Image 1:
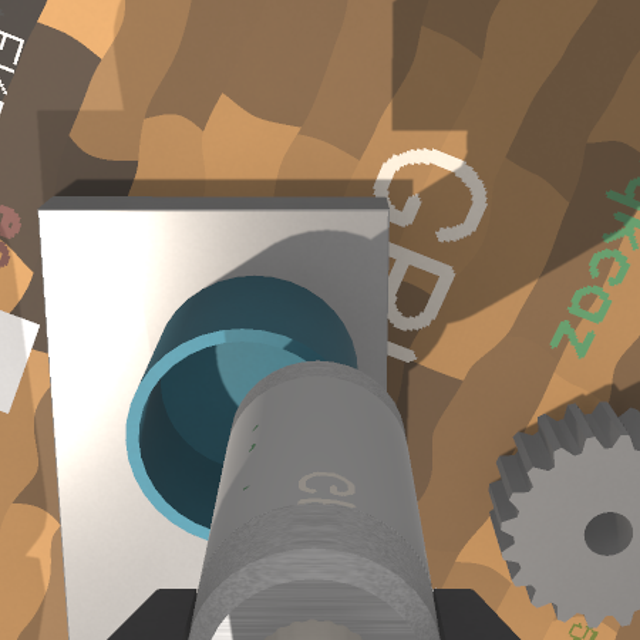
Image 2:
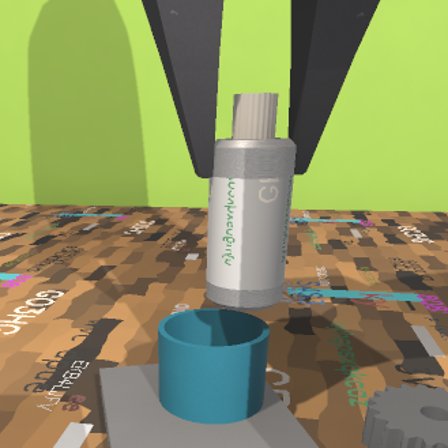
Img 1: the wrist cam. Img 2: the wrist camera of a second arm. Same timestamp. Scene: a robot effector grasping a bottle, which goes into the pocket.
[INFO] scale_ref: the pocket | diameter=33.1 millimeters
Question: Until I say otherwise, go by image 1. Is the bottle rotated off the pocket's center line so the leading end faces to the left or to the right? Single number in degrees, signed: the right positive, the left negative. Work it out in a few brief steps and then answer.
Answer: Leading end at [317, 436]
30 mm back along its center line: [316, 552]
If it were straight, that would be at [316, 552]
The difference has a component of 0.0 px to the left
At about 8.42 px/mm, that's 0.0 / 8.42 = 0.0 mm
Its tail end leans asin(0.0 / 30) = 0° that way
So: 0

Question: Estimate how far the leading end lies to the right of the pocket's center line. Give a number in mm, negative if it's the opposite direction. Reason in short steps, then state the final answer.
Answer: Leading end at [317, 436], pocket at [244, 440]
Gap along the axis ≈ 7.0 mm
Pushed straight in, it lands at [318, 415]
Its miss has a component of 71.0 px to the right
Scale that way ≈ 6.42 px/mm
Offset = 71.0 / 6.42 = 11.1 mm
So: 11.1

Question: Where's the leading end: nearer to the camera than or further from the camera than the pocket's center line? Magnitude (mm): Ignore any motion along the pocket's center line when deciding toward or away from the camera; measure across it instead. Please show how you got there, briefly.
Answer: Image 1: leading end at [317, 436], pocket at [244, 440]
Image 2: leading end at [243, 300], pocket at [213, 326]
Let g be the gap along the axis, d the offset away from image 1's camera, and s the offset to the right in image 1
s ≈ 11.1 mm
In image 1 it looks -2.4 mm out along the axis: 0.46 g + 0.89 d - 0.07 s = -2.4
In image 2 it looks 9.2 mm out along the axis: 0.93 g - 0.36 d + 0.07 s = 9.2
Solving: g = 7.0 mm, d = -5.4 mm
So: Nearer, 5.4 mm
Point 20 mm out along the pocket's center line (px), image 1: [232, 509]
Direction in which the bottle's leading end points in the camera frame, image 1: [0.00, -0.24, 0.97]
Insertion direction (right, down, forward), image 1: [0.00, -0.24, 0.97]
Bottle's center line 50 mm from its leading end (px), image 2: [252, 142]
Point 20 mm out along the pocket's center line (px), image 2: [215, 268]
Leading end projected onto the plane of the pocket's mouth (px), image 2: [242, 319]

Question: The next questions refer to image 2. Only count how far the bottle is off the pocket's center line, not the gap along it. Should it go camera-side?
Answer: Yes.

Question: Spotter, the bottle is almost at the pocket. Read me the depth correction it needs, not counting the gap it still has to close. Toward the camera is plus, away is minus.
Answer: +7.7 mm
